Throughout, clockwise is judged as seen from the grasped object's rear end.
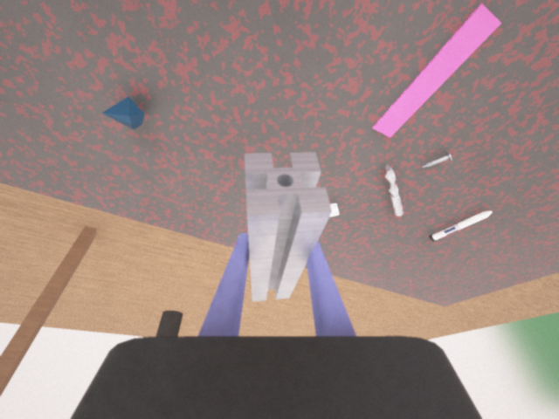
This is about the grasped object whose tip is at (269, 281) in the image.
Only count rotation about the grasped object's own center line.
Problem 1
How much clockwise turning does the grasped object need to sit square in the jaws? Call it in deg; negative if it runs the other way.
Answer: 6.4
